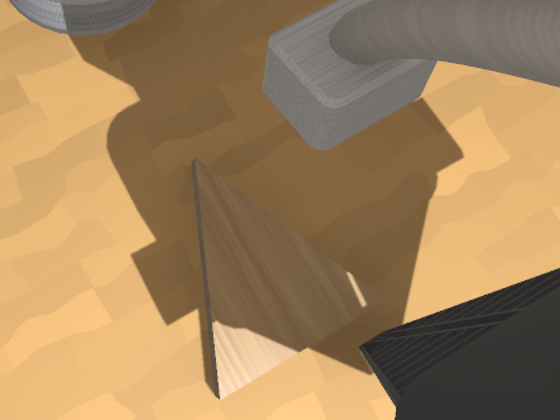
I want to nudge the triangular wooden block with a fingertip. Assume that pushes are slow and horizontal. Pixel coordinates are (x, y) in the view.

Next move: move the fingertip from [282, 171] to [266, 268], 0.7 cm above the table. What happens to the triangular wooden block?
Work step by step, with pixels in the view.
In the view, it goes mostly down.
The center of mass is at [261, 280].
The push's line passes through the center of mass.
Pushing down, through the center of mass, slides it with almost no turn.
Answer: It slides along with almost no turn.
